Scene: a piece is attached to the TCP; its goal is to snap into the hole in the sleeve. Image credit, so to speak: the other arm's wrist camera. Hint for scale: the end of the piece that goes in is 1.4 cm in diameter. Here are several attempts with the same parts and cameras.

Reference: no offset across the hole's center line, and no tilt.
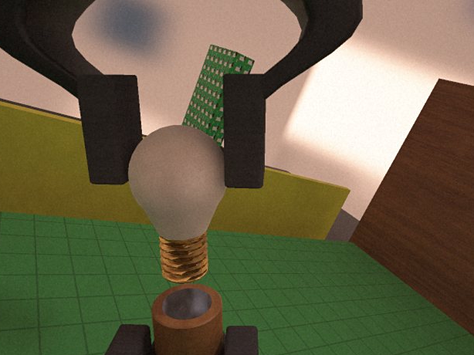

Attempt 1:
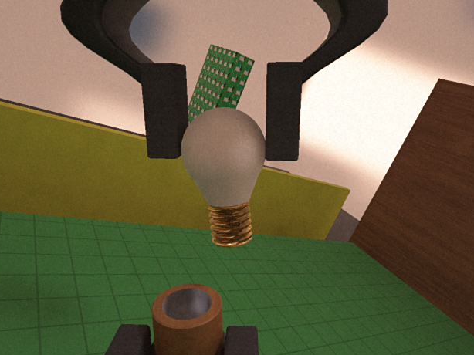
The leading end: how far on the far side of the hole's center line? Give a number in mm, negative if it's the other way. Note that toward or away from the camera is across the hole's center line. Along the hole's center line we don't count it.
12.6

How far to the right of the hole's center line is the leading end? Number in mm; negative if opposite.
15.1

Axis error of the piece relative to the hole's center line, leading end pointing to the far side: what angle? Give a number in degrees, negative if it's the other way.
-3.9

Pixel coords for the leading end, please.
(232, 239)

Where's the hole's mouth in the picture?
(187, 303)

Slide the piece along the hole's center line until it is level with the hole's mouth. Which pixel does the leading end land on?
(232, 277)

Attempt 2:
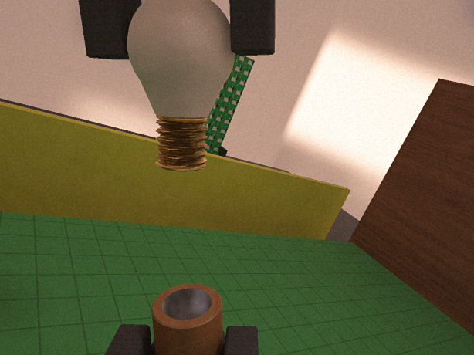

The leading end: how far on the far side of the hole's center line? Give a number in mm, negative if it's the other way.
2.1

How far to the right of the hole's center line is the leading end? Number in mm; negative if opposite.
0.7

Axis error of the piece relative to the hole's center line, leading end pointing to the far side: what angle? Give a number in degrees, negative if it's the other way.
-0.3

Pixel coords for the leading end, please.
(181, 165)

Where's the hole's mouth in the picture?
(187, 303)

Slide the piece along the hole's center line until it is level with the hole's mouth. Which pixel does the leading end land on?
(189, 298)

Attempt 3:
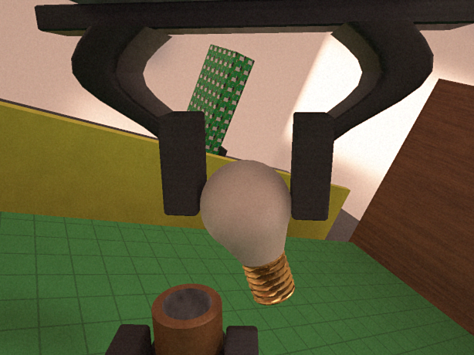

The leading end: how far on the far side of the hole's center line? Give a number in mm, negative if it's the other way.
1.6

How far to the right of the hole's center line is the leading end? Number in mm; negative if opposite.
27.3

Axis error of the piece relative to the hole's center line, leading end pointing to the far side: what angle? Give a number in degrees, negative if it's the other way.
-2.7

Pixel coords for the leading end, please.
(274, 292)

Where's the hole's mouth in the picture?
(187, 303)

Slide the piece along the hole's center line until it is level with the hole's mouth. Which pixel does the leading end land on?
(274, 297)

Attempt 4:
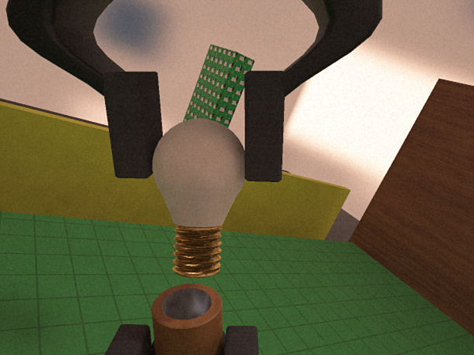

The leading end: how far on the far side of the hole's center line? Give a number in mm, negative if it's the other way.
-3.8

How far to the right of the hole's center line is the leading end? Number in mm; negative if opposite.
3.3

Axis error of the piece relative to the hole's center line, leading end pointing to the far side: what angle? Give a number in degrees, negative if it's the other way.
-14.3

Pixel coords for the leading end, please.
(196, 270)

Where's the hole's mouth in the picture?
(187, 303)

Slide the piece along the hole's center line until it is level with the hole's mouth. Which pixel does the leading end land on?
(198, 309)

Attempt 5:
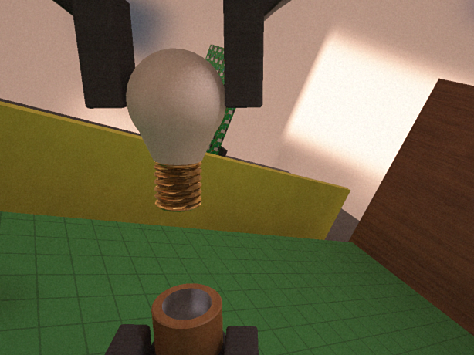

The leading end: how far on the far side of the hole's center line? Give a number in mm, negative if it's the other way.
6.5

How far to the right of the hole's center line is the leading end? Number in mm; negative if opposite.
-0.8

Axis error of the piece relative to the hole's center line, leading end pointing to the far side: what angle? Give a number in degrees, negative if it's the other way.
1.0

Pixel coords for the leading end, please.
(178, 203)

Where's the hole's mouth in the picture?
(187, 303)

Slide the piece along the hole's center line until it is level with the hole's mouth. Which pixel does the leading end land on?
(183, 290)

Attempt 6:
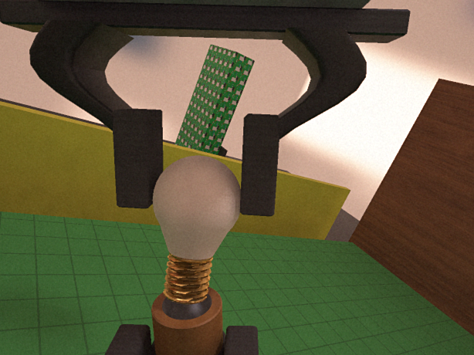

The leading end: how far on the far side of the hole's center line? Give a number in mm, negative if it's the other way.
1.5

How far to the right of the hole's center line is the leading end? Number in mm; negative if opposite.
-0.4

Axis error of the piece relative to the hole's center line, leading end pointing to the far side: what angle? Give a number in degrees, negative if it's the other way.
-9.5

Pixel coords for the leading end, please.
(185, 294)

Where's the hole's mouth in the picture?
(187, 303)

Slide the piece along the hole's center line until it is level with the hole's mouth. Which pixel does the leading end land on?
(185, 300)
